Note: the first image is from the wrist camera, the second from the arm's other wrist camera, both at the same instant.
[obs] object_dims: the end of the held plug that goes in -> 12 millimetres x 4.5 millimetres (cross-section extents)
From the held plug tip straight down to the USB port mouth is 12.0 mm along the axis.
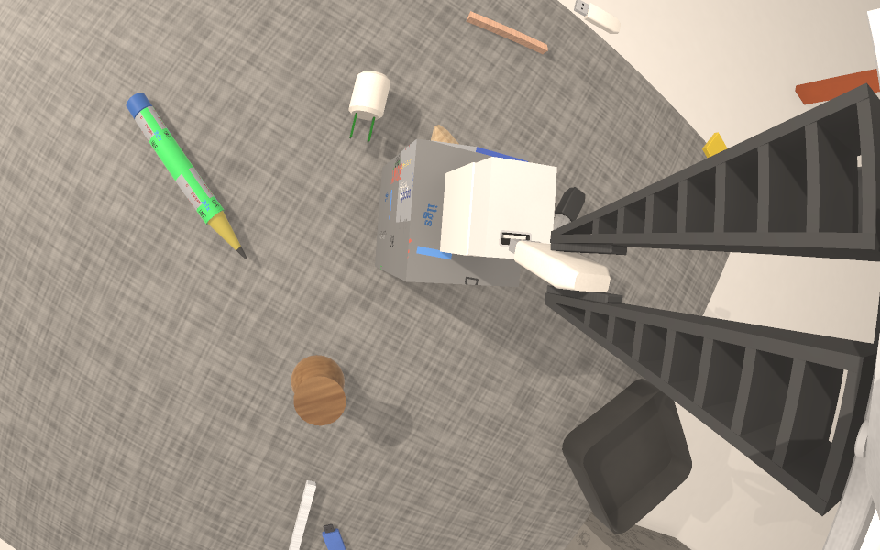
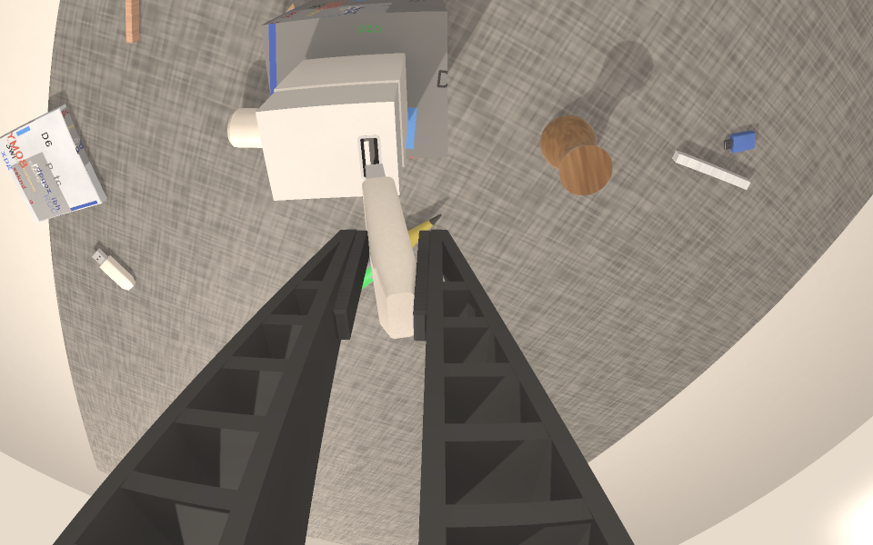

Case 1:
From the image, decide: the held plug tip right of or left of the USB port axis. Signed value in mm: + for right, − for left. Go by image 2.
2.8
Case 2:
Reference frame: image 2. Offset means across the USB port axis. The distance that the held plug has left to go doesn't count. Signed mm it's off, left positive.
-2.8 mm
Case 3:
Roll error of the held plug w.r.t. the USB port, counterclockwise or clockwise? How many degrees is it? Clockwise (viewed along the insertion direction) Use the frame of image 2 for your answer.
1 degree clockwise
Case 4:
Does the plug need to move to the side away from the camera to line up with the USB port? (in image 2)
No
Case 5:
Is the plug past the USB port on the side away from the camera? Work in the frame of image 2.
Yes
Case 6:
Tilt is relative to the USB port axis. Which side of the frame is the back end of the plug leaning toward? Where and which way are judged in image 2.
Right
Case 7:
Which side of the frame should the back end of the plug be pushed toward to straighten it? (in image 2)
Left
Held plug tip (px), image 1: (524, 246)
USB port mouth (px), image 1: (515, 239)
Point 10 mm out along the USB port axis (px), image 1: (527, 240)
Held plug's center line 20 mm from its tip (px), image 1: (548, 258)
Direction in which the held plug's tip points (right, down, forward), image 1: [-0.23, -0.26, 0.94]
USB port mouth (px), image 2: (370, 158)
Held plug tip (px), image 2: (375, 184)
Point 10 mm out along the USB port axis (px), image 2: (366, 174)
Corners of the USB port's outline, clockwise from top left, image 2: (360, 138), (377, 137), (380, 176), (364, 177)
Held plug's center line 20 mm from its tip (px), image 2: (383, 227)
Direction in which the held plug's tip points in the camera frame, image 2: [-0.20, -0.64, 0.74]
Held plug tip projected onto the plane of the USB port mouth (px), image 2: (379, 164)
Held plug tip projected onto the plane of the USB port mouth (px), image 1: (510, 245)
